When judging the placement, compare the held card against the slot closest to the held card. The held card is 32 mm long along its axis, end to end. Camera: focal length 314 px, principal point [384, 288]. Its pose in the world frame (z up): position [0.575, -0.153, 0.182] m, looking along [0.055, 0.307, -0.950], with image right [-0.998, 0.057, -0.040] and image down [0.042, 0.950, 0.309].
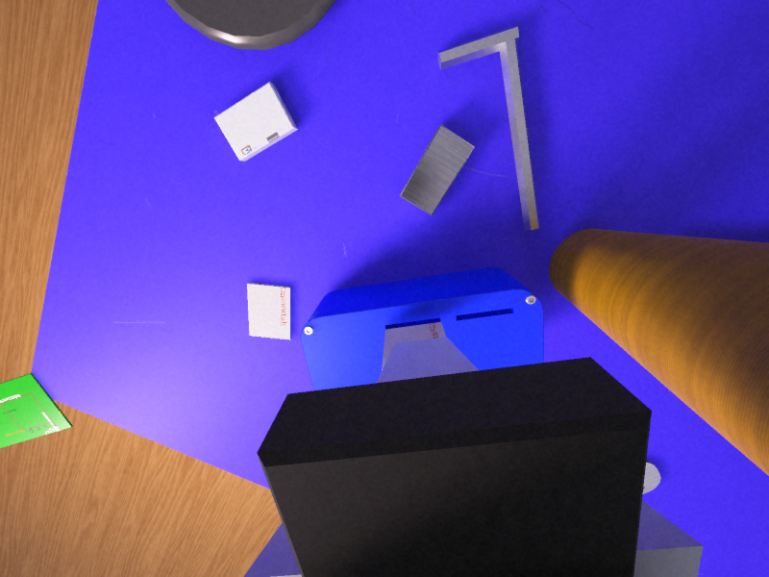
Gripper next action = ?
It's lined up and straight, so push it straight in.
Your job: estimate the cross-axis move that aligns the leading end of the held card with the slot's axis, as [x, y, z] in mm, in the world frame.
[0.1, 0.0, 0.0]
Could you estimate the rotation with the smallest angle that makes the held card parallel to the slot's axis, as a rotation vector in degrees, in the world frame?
[0, 0, 0]
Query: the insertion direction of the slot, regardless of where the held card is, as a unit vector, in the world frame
[0.00, 0.00, -1.00]
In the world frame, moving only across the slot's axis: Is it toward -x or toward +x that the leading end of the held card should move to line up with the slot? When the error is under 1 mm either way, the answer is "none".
none
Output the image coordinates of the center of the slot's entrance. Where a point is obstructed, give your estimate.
[412, 324]
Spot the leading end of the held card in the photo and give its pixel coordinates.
[413, 327]
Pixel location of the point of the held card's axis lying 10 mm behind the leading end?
[414, 338]
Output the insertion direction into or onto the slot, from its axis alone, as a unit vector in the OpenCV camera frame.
[0.04, -0.31, 0.95]
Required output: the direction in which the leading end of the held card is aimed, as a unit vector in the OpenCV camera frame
[0.04, -0.31, 0.95]
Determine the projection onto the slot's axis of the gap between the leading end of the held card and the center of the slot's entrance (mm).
3.7
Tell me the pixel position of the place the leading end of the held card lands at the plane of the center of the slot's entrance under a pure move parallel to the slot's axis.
[413, 324]
